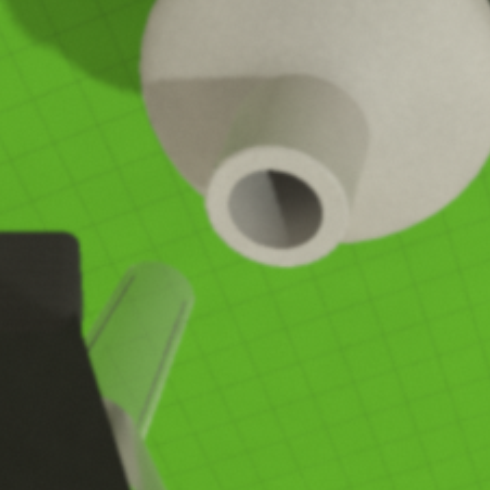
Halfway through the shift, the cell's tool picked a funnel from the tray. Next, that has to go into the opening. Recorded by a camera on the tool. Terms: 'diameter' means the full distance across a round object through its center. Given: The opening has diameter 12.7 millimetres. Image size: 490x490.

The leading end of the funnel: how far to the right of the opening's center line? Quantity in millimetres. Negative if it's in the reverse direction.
-9.9
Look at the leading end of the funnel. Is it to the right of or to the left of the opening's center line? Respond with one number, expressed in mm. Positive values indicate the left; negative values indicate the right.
9.9
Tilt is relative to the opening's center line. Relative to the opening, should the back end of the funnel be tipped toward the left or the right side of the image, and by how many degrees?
Toward the right side, 2 degrees
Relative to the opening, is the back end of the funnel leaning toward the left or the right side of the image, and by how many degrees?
Toward the left side, 2 degrees
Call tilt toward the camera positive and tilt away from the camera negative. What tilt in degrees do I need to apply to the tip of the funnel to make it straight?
+3°
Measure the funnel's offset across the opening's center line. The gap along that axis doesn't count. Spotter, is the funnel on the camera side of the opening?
Yes
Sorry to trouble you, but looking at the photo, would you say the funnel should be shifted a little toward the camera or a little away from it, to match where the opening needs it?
away
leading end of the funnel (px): (157, 292)
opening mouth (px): (275, 210)
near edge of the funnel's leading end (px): (167, 264)
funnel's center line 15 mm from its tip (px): (117, 374)
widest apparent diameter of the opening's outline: 97 px
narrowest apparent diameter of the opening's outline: 77 px
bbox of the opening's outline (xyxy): [227, 169, 323, 249]
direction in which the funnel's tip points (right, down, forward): [0.29, -0.66, 0.69]
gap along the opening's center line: 23.5 mm
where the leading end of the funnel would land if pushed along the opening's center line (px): (207, 176)
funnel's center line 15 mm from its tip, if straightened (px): (119, 381)
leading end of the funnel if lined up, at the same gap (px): (233, 329)
